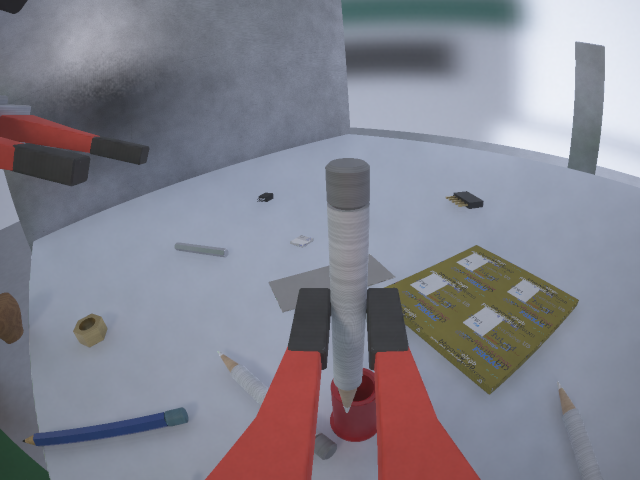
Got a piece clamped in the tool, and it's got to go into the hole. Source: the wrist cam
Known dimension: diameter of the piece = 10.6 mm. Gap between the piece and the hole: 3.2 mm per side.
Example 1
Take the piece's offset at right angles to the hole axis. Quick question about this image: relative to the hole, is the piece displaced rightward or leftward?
It's displaced leftward.
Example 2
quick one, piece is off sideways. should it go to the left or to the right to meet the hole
to the right
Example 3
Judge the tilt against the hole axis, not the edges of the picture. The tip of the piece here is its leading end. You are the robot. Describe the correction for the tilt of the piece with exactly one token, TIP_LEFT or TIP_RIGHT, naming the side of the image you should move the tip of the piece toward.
TIP_RIGHT
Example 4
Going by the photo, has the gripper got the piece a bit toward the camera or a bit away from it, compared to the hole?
A bit toward the camera, 16.9 mm.
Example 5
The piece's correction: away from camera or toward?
Away from the camera.
